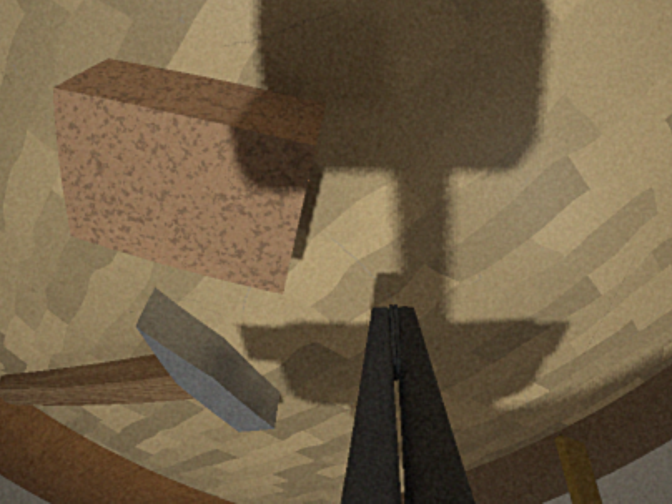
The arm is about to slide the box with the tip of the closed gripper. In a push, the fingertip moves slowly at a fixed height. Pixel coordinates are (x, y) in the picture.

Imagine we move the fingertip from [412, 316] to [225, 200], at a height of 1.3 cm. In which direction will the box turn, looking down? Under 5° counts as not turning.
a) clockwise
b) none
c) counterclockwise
b

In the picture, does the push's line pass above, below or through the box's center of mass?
Through it

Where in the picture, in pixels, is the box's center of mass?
[185, 172]
